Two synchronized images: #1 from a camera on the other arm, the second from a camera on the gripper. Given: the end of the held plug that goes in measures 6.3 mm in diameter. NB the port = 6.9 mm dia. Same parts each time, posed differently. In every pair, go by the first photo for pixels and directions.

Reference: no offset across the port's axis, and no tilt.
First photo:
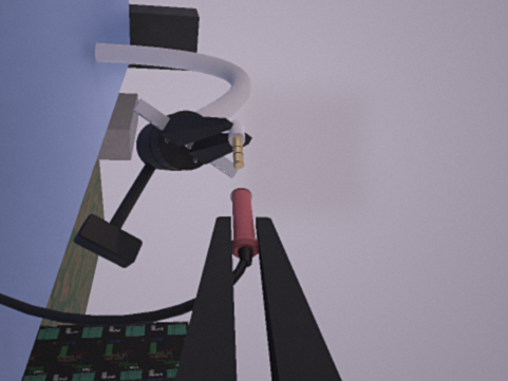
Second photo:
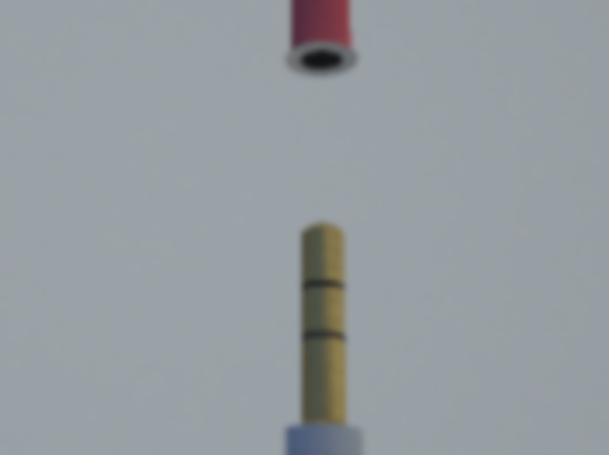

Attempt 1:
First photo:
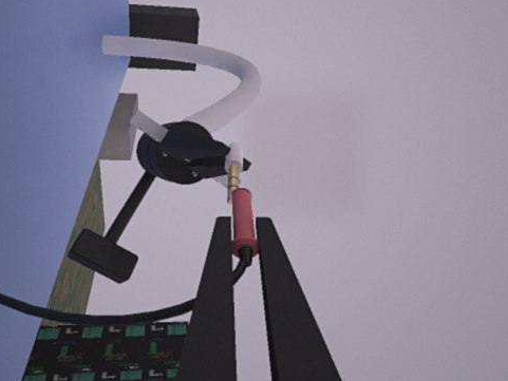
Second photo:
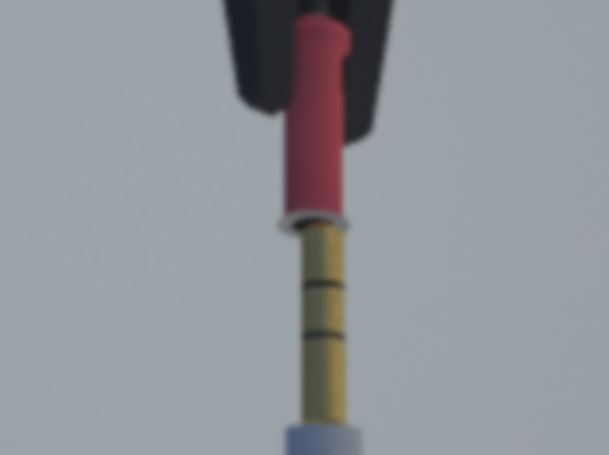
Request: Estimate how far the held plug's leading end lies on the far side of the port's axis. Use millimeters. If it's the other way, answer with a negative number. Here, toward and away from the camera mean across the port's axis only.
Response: +6
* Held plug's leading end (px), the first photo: (233, 201)
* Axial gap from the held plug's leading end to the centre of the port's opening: 3 mm

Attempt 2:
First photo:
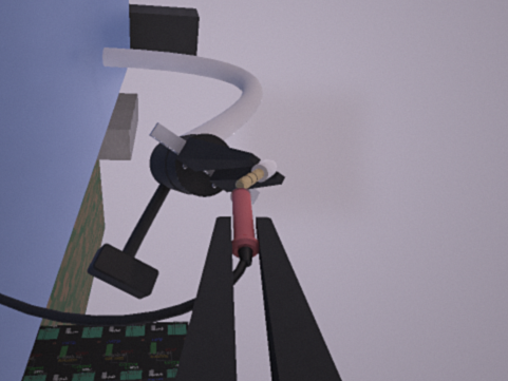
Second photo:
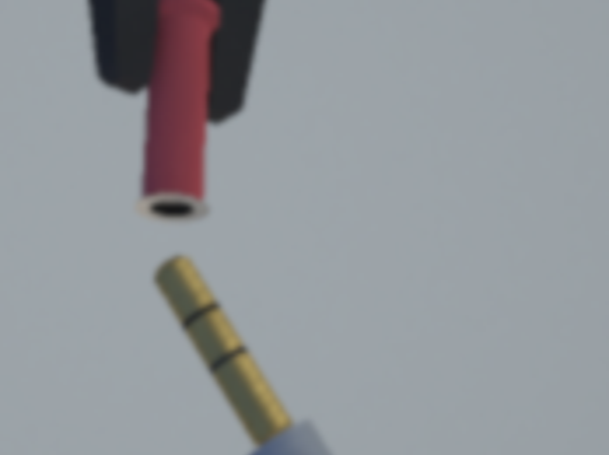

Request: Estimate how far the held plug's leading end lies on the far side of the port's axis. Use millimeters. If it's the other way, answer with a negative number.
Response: 0
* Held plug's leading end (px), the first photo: (240, 185)
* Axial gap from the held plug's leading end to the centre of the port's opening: 9 mm

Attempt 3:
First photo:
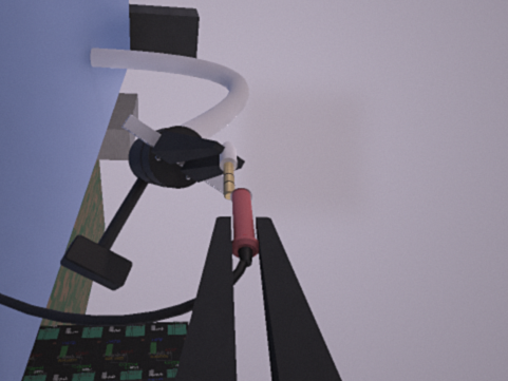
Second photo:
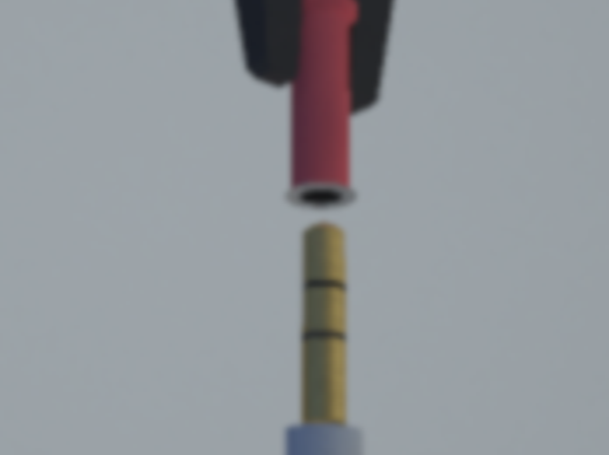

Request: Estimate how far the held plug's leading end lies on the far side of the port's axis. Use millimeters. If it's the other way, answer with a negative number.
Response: +7
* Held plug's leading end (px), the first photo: (229, 196)
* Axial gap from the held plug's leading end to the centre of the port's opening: 8 mm

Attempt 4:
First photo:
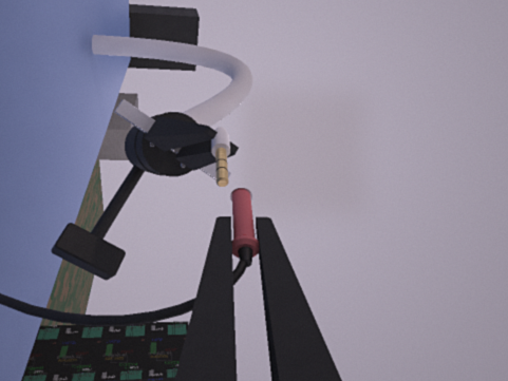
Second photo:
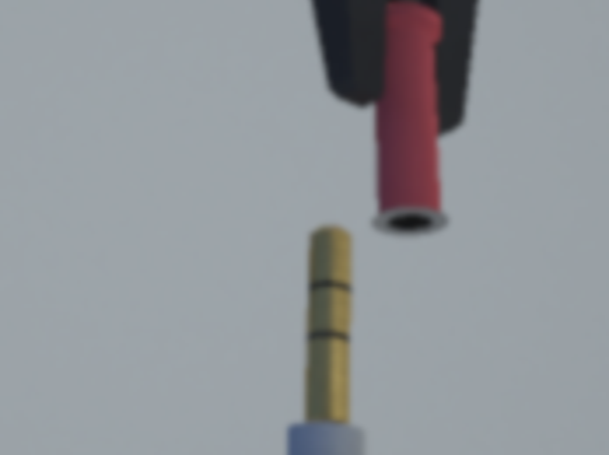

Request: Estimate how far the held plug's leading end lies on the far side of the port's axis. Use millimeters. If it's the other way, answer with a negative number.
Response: -7
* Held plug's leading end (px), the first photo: (222, 183)
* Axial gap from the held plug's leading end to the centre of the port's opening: 2 mm

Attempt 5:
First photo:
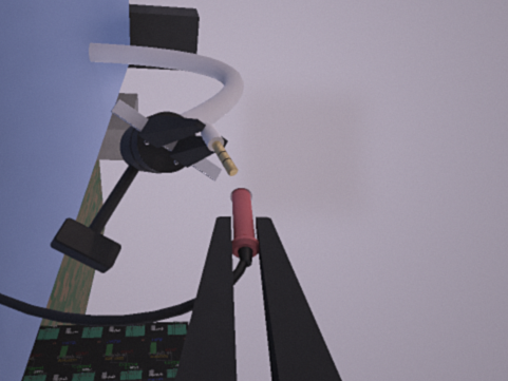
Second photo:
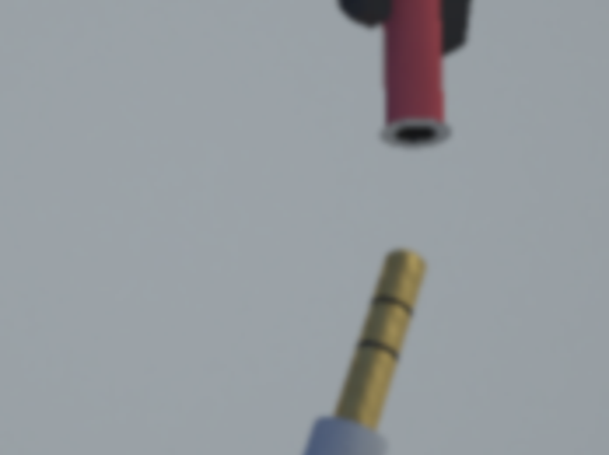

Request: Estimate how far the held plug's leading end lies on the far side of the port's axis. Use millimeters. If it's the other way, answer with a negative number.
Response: 0
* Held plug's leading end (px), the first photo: (233, 172)
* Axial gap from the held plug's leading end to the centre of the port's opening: 22 mm
